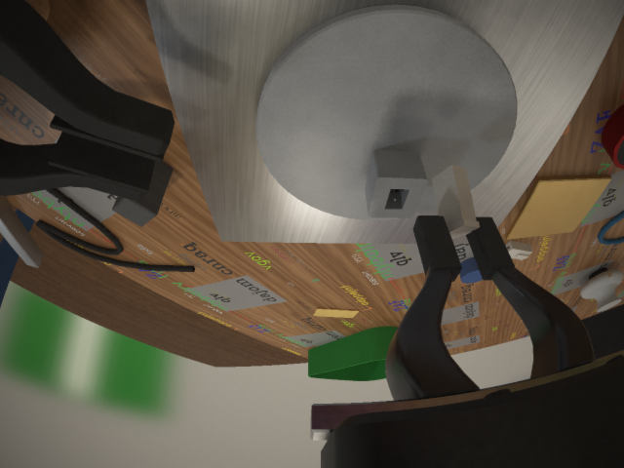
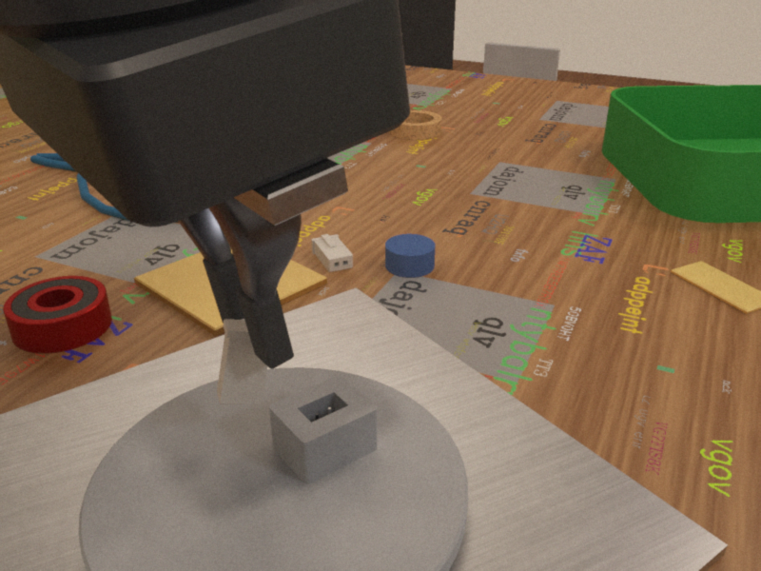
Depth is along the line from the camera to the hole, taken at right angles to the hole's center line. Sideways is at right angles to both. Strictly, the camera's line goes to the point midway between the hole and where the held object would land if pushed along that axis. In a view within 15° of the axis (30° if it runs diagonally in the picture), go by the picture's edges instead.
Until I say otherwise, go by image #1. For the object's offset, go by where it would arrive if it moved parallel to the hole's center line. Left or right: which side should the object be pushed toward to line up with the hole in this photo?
left
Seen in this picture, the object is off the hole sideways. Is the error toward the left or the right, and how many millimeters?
Toward the right, 22 mm
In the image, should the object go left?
Yes
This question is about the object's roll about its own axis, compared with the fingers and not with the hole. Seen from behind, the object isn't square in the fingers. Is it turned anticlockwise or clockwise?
clockwise
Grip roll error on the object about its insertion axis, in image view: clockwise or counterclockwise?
clockwise
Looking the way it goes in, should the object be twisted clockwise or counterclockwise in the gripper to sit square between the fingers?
It should be twisted counterclockwise in the gripper.
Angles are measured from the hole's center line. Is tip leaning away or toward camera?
toward
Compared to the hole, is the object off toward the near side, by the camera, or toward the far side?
Toward the near side, 9 mm.
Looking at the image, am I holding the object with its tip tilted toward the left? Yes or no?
No
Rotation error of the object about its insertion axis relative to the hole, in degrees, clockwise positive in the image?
+18
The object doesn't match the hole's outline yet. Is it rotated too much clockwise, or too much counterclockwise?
It's rotated too much clockwise.
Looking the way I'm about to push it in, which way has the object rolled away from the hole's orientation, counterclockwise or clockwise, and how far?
Clockwise, 18°.
